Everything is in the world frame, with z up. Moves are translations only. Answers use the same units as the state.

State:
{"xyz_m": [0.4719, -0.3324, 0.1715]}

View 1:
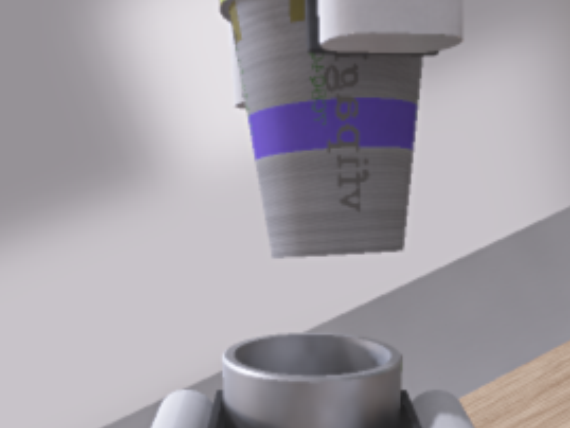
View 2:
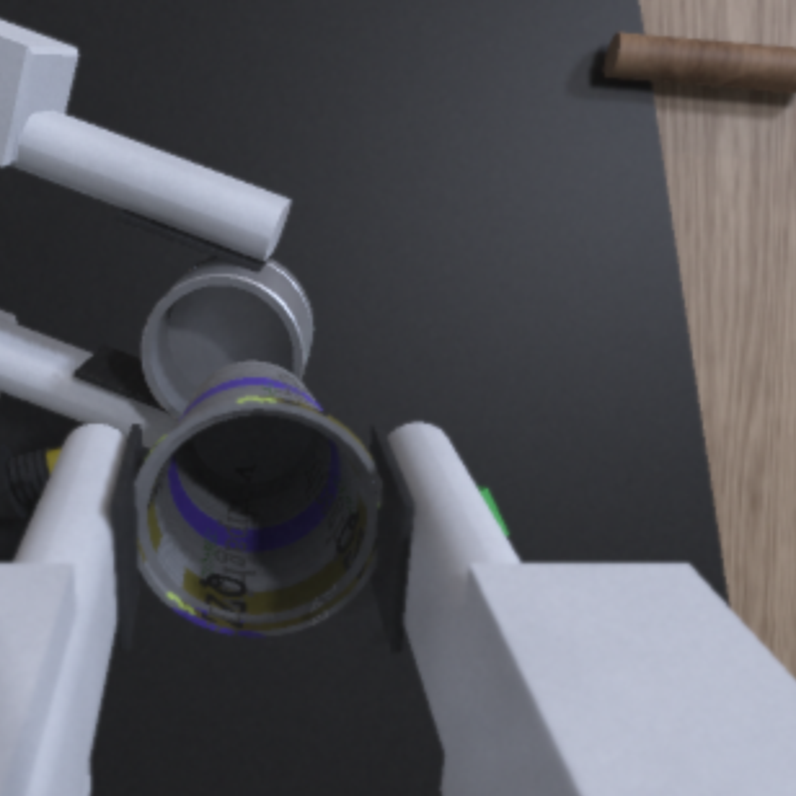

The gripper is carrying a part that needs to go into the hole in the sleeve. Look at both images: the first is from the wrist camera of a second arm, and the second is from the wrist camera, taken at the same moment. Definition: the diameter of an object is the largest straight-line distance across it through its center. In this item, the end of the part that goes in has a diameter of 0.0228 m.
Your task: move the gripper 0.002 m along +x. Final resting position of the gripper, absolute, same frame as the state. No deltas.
[0.4739, -0.3324, 0.1715]
